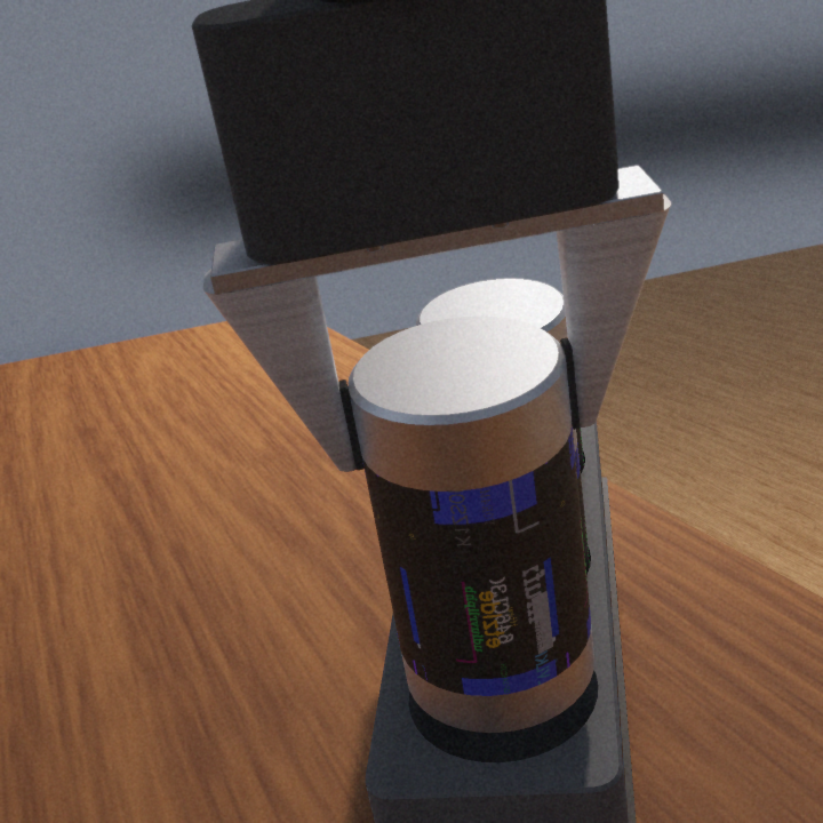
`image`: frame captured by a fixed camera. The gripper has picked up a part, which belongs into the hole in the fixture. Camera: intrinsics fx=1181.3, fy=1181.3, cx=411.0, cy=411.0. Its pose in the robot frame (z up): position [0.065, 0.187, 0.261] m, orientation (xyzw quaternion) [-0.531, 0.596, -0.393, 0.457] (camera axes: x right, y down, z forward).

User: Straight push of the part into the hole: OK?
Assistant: Yes. It's lined up and straight, so slide it straight in.

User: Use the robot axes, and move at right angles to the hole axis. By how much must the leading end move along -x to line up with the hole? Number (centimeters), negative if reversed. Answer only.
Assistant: 0.0

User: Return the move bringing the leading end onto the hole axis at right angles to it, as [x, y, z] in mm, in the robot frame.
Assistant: [0.0, 0.4, 0.0]

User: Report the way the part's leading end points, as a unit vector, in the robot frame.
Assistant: [0.23, -0.03, -0.97]
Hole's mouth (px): (502, 690)
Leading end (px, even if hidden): (500, 667)
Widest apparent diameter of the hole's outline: 190 px
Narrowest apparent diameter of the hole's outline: 133 px
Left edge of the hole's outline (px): (408, 704)
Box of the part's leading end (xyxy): [413, 610, 588, 732]
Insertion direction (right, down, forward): [0.15, 0.86, 0.49]
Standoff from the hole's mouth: 1.1 cm
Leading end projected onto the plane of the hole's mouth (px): (503, 690)
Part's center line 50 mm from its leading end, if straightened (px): (481, 550)
